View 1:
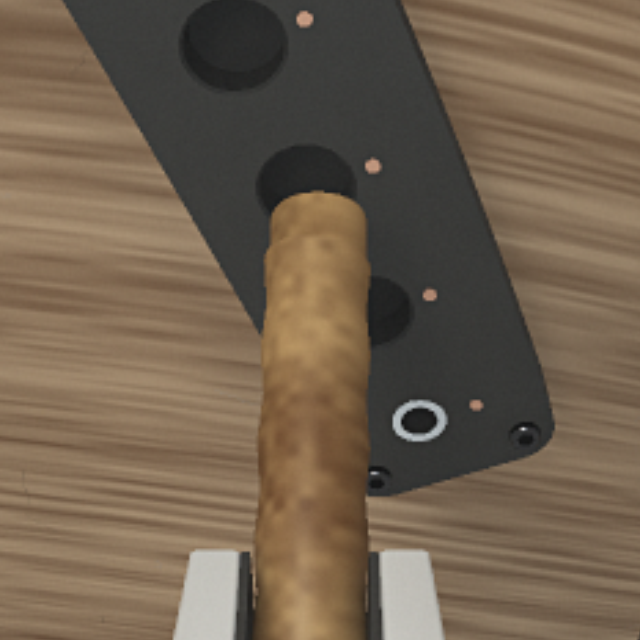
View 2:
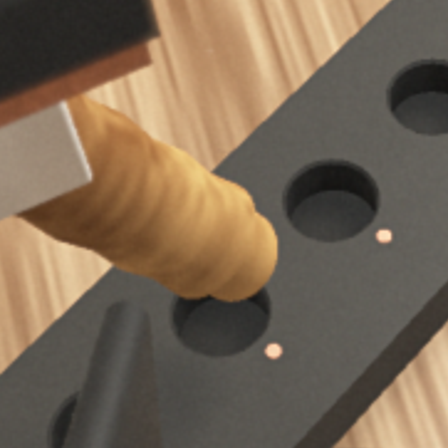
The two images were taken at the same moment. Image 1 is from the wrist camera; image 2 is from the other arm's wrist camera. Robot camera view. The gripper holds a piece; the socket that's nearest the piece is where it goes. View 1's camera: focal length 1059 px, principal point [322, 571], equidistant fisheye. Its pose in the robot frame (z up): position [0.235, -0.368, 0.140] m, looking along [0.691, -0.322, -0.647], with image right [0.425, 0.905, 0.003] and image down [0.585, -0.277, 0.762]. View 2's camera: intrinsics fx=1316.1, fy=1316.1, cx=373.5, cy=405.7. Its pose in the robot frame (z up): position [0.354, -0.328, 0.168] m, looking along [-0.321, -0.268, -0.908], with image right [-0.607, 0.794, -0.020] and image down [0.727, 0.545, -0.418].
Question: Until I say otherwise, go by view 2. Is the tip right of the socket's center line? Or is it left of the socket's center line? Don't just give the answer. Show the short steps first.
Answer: Tip at [239, 257], socket at [220, 311]
Gap along the axis ≈ 13.9 mm
Pushed straight in, it lands at [250, 310]
Its miss has a component of 30.0 px right
Scale that way ≈ 7.32 px/mm
Offset = 30.0 / 7.32 = 4.1 mm
Answer: right
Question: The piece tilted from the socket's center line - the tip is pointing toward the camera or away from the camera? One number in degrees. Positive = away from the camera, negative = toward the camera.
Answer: 6
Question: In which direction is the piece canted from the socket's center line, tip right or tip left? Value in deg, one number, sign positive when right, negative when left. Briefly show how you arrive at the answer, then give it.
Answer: Tip at [239, 257]
20 mm back along its center line: [146, 207]
If it were straight, that would be at [219, 165]
The difference has a component of 81.2 px left
At about 8.82 px/mm, that's 81.2 / 8.82 = 9.2 mm
Its back end leans asin(9.2 / 20) = 27° that way, so its tip points right
Answer: 27
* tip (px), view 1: [318, 216]
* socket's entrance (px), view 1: [306, 189]
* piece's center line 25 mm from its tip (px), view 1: [315, 400]
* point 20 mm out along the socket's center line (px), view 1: [304, 267]
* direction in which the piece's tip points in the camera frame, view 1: [0.02, -0.98, 0.22]
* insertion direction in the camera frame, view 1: [0.00, -0.76, 0.65]
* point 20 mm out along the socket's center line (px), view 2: [199, 233]
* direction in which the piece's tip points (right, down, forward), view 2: [0.44, 0.19, 0.88]
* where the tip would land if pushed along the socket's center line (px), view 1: [318, 165]
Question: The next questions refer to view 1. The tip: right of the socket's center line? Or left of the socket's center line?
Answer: right
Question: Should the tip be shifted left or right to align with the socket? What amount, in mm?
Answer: 1.7 mm left
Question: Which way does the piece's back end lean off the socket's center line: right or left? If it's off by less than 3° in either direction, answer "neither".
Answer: neither
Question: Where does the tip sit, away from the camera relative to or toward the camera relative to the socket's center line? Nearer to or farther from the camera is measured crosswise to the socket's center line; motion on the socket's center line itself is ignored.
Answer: toward
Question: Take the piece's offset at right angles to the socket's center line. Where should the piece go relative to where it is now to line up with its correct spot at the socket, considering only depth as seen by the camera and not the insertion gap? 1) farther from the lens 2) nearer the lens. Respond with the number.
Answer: 1
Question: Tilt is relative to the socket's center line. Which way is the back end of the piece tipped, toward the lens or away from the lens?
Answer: Away from the lens
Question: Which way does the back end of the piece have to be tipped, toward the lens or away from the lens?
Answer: Toward the lens
